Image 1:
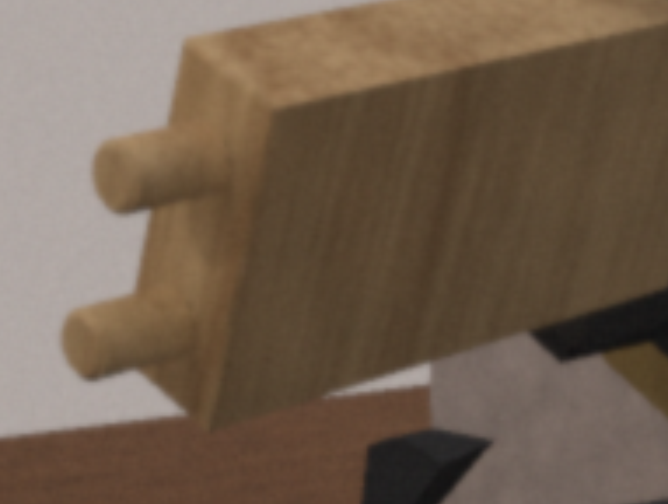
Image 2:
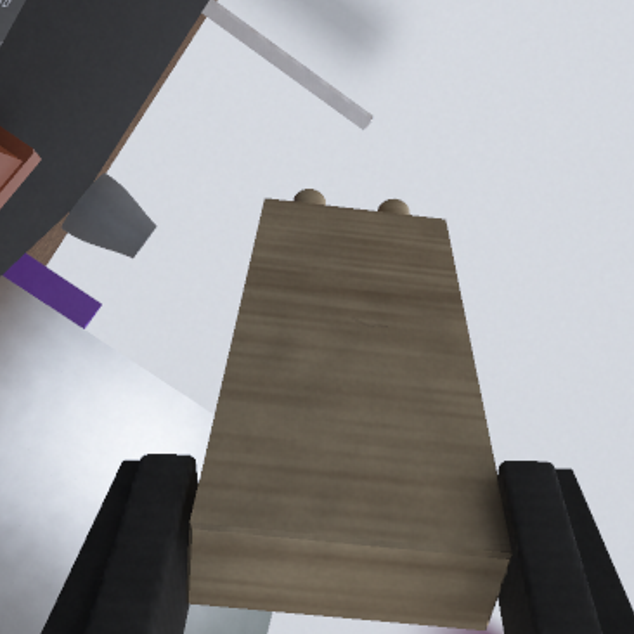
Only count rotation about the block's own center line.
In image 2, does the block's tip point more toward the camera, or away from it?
away

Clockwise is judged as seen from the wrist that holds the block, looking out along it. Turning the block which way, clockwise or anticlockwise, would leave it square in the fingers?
anticlockwise
